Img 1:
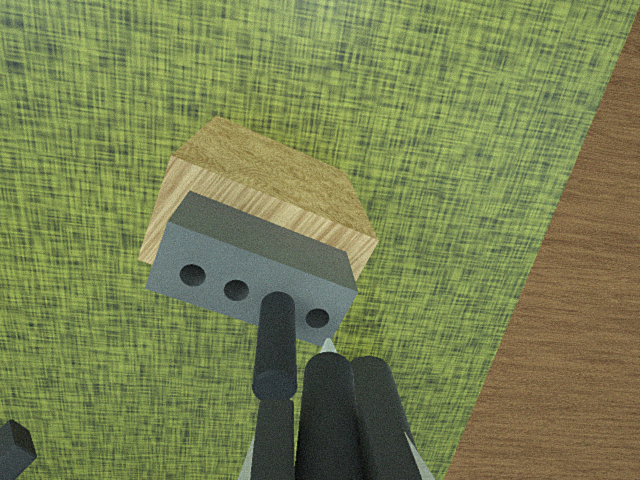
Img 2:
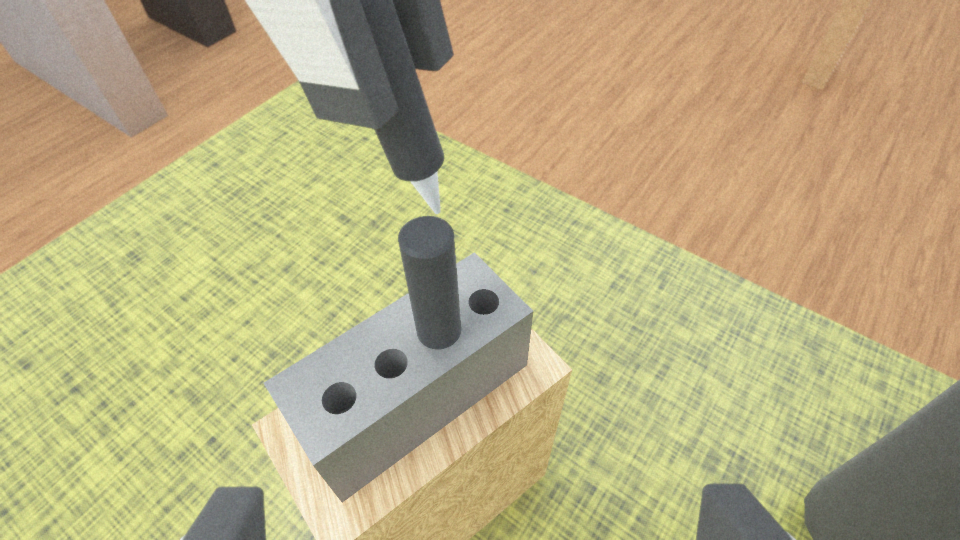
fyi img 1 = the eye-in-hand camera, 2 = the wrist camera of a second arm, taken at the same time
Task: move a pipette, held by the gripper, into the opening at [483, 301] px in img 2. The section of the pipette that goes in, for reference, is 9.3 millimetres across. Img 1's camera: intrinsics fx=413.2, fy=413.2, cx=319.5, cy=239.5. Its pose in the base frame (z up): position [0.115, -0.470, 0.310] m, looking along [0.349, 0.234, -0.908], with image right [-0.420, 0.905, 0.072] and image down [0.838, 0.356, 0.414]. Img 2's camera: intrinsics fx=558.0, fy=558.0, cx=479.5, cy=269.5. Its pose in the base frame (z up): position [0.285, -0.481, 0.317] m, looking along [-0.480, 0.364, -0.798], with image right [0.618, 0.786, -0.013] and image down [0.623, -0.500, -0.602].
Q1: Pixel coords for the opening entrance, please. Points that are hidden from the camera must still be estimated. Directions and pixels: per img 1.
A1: (317, 318)
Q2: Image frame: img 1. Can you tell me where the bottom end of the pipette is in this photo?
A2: (328, 340)
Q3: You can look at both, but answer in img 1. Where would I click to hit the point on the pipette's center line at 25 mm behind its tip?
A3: (328, 385)
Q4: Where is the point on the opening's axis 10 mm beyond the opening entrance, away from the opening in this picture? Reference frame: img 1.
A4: (319, 333)
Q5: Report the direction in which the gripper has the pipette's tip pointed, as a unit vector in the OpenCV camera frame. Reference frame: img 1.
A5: [0.02, -0.26, 0.97]
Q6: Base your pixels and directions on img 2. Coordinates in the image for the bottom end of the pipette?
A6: (437, 211)
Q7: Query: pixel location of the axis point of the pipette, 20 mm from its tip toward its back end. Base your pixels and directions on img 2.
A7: (417, 160)
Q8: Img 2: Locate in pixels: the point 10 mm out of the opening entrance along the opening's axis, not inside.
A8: (483, 283)
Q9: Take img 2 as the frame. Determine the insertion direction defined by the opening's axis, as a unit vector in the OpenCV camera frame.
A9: [0.01, 0.60, 0.80]
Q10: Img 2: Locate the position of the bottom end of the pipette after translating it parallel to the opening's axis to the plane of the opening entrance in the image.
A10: (445, 281)
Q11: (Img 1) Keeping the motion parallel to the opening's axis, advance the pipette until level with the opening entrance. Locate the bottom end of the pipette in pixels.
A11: (320, 287)
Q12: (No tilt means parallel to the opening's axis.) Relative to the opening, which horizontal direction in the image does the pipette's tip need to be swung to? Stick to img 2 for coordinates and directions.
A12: Left
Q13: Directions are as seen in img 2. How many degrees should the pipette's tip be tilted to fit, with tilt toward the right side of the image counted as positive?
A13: -10.9°
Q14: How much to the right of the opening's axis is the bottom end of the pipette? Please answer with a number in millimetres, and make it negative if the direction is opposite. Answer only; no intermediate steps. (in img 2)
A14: -12.4
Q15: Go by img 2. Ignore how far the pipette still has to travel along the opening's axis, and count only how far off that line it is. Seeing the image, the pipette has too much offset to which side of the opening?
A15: The left
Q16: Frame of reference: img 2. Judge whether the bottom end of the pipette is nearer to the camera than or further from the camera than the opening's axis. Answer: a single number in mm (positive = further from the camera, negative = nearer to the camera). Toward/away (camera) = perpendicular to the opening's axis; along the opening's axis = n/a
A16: 9.1
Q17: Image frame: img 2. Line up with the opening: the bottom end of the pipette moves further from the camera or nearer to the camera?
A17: Nearer
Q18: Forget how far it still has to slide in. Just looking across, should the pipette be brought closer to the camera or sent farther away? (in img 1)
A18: farther away
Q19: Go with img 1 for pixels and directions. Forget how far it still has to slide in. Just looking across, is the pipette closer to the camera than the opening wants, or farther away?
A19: closer
